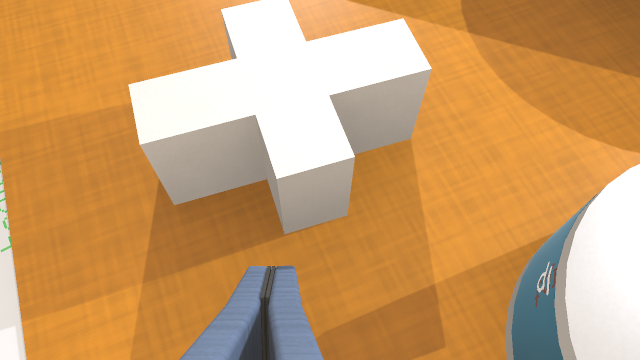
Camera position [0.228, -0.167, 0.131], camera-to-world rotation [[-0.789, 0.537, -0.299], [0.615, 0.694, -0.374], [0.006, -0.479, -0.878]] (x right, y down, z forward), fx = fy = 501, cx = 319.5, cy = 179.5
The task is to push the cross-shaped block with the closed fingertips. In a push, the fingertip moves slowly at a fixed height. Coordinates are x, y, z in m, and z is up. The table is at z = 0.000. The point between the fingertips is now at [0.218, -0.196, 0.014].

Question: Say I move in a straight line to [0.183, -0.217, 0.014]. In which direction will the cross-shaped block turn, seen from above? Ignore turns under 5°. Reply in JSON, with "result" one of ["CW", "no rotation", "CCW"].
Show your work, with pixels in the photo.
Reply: The push goes from [272, 312] to [335, 168].
In the photo, it goes mostly up.
The center of mass is at [285, 114]. Projected to the push's height, it's at [285, 119].
The push's line passes right of the center of mass.
Pushing up, right of the center of mass, turns it counterclockwise.
Answer: {"result": "CCW"}
